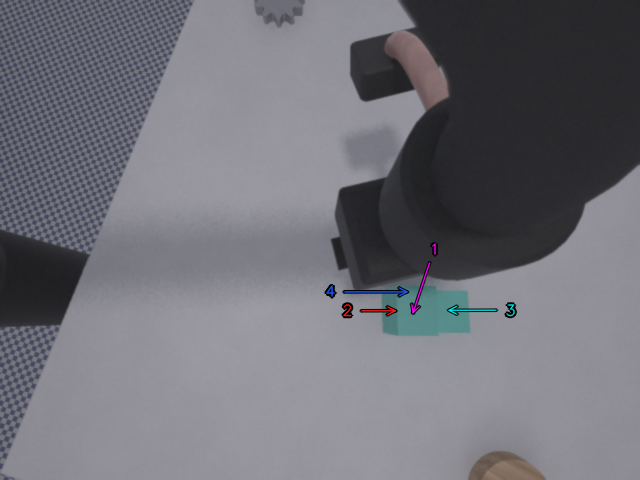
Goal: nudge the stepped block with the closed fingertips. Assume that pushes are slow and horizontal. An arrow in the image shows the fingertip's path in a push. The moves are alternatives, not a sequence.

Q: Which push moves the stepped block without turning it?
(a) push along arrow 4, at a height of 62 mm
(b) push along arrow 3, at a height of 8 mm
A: (b)
